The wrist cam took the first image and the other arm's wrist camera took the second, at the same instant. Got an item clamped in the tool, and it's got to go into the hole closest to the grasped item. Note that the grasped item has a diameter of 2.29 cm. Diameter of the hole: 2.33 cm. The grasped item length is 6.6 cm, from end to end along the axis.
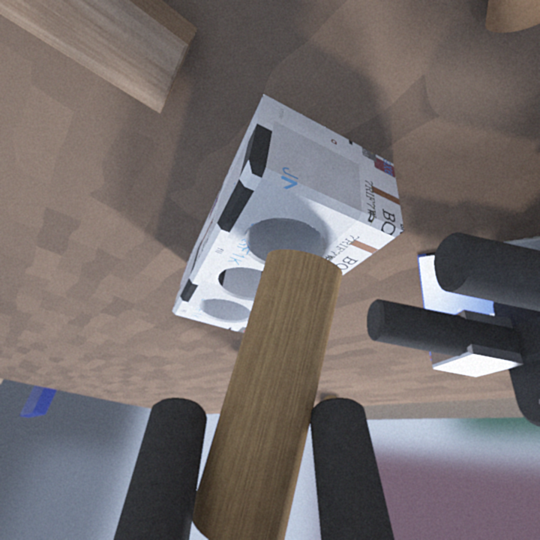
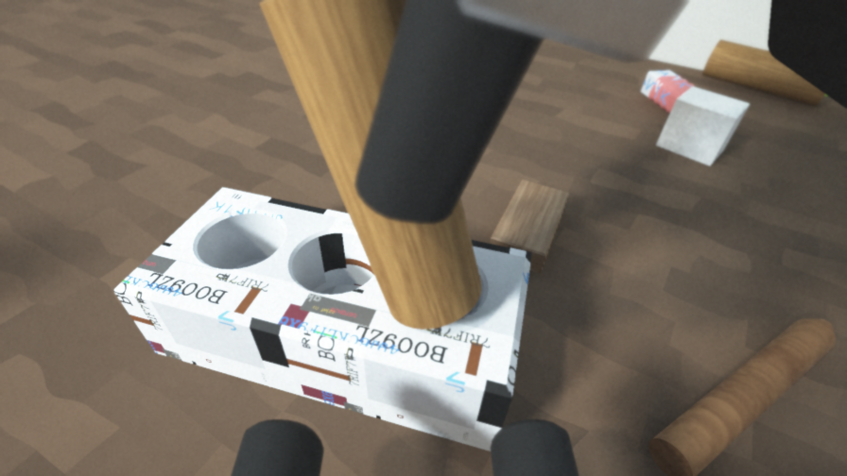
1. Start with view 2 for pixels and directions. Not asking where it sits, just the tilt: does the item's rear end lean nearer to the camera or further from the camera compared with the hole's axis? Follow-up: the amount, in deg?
Further, 6 degrees
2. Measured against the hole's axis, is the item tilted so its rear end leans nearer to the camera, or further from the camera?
Further
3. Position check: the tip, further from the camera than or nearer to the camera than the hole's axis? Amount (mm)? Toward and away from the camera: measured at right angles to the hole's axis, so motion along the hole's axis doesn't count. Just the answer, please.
Nearer, 7.1 mm
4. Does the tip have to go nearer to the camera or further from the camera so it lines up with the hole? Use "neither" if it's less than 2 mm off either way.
Further
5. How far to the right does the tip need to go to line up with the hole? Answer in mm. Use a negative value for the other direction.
1.1
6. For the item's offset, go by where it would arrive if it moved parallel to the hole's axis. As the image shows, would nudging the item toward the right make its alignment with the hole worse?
No
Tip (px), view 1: (304, 265)
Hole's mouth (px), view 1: (283, 246)
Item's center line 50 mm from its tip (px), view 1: (257, 447)
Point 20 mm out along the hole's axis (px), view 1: (276, 306)
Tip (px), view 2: (434, 292)
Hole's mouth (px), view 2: (439, 282)
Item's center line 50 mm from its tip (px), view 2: (366, 86)
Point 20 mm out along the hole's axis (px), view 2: (444, 223)
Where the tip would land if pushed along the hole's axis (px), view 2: (433, 304)
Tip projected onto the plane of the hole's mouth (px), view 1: (304, 254)
